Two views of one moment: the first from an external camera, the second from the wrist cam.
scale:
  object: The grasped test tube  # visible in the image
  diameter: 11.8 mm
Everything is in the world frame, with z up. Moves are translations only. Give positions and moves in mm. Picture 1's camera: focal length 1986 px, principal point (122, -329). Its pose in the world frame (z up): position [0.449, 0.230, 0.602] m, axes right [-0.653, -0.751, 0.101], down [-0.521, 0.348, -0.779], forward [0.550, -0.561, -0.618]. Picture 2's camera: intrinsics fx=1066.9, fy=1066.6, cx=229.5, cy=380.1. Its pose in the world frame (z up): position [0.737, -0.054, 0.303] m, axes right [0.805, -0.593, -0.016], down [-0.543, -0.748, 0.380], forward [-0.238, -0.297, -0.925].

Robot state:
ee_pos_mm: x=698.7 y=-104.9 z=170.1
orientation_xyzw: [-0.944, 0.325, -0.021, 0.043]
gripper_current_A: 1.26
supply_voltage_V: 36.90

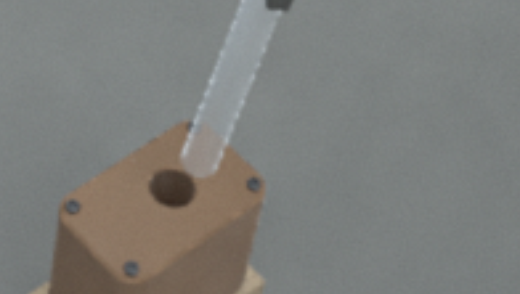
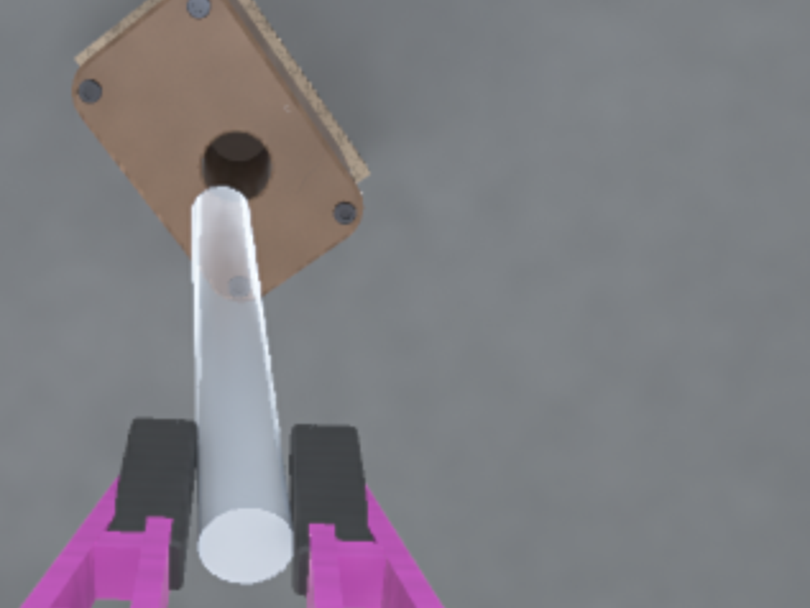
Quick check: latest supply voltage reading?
36.90 V
